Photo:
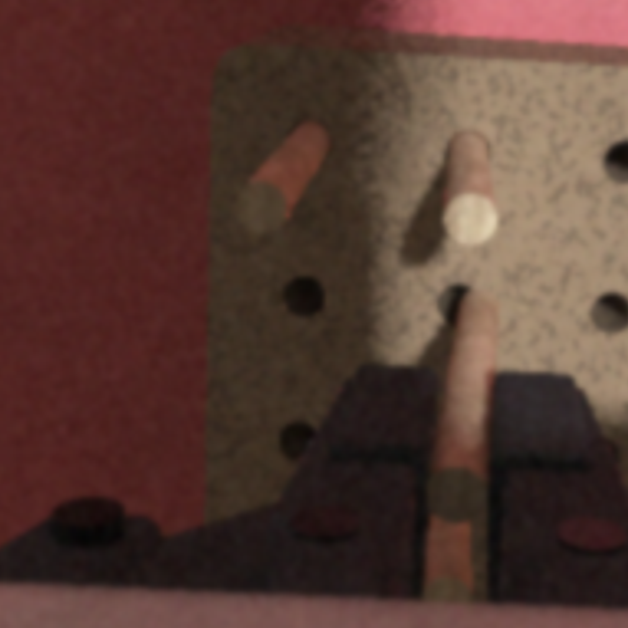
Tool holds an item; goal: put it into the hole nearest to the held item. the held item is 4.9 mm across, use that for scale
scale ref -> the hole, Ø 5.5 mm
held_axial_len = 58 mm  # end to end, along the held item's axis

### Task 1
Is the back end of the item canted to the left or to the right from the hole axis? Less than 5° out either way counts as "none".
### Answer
none
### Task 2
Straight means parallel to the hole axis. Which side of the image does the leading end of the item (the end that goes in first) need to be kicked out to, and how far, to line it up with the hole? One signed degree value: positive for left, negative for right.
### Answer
2.8°
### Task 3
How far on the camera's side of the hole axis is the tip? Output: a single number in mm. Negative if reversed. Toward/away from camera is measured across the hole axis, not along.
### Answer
1
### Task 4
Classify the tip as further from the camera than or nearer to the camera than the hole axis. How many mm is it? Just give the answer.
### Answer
1 mm nearer
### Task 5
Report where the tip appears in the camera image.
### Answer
(480, 307)
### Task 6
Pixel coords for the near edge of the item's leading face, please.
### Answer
(479, 288)
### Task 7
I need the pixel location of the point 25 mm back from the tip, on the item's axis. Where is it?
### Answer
(472, 369)
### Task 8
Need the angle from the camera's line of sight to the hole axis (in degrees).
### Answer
16.1
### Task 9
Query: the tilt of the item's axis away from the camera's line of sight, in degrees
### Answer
15.0
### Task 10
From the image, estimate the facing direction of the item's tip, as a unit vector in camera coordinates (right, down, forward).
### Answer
[0.02, -0.20, 0.98]
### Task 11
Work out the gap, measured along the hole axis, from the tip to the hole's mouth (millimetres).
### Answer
3
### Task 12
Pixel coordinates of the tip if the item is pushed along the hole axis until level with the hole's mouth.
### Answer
(479, 300)
